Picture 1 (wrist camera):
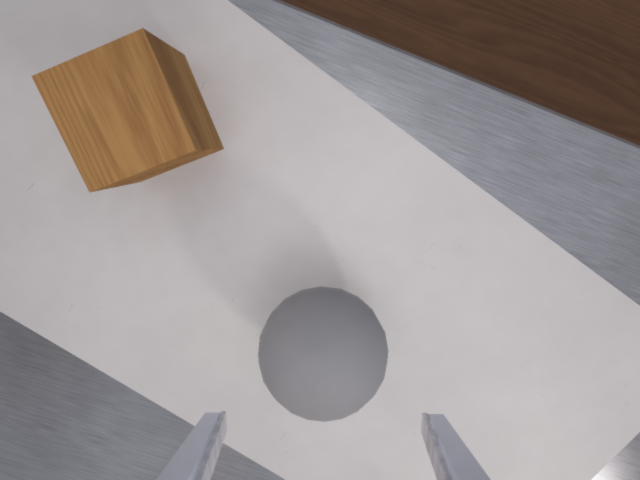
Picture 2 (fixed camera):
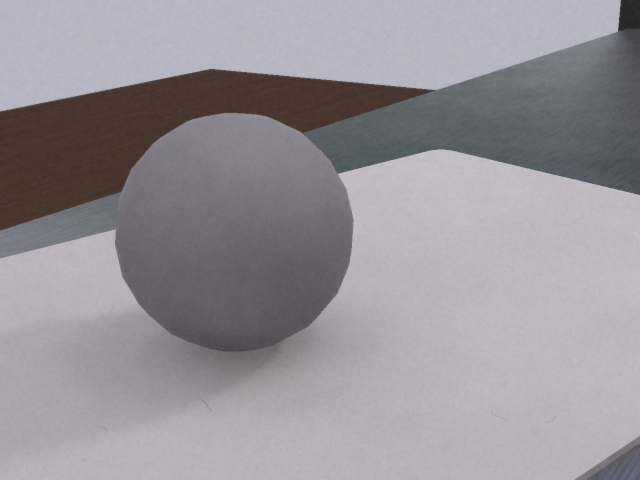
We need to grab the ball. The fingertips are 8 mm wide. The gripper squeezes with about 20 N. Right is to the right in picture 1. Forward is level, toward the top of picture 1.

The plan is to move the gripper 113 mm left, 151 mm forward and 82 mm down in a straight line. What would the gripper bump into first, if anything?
The cube
